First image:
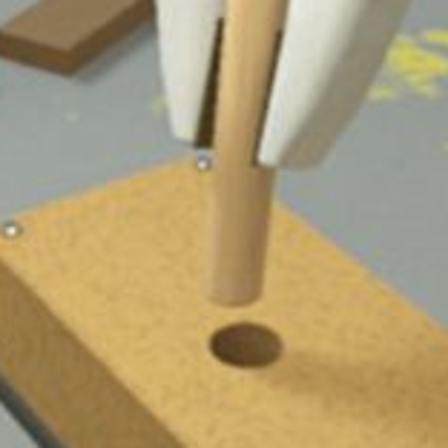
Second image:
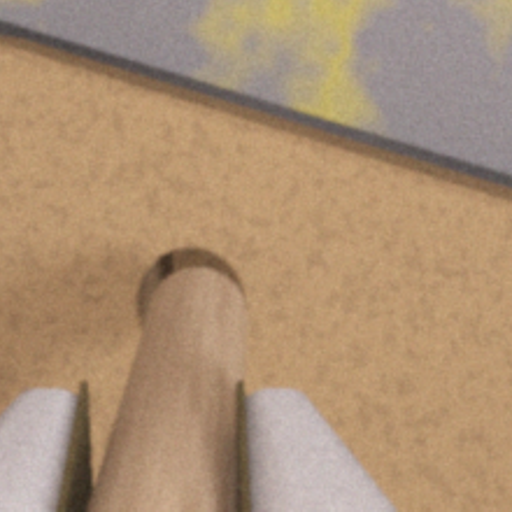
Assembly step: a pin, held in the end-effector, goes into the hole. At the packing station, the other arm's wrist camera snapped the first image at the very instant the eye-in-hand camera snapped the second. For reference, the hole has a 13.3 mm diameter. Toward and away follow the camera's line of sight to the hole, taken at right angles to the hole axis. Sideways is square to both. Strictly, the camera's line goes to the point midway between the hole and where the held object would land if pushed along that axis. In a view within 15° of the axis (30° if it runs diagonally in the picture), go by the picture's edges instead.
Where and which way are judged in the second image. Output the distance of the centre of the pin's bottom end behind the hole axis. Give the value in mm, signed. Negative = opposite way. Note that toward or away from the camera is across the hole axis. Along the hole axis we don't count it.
-2.8
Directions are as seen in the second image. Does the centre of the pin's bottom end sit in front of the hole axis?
yes
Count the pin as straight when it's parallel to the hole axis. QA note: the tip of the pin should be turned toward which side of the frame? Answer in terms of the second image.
Right
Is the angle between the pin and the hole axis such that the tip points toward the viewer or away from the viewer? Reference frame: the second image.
toward
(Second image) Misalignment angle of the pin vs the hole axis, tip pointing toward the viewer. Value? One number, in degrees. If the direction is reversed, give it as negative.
8
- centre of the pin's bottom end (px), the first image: [230, 296]
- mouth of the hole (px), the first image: [247, 344]
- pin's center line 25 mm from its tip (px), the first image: [244, 161]
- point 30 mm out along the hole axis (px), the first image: [251, 199]
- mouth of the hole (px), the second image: [190, 304]
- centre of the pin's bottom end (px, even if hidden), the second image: [199, 311]
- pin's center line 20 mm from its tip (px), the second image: [181, 414]
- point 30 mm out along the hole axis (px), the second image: [141, 392]
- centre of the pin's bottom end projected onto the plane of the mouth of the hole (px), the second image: [210, 289]
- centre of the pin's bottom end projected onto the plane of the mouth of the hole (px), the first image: [229, 343]
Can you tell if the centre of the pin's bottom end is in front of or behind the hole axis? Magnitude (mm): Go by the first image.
0.0 mm
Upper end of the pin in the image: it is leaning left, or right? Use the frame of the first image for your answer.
right
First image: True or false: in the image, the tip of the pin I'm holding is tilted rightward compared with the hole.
False
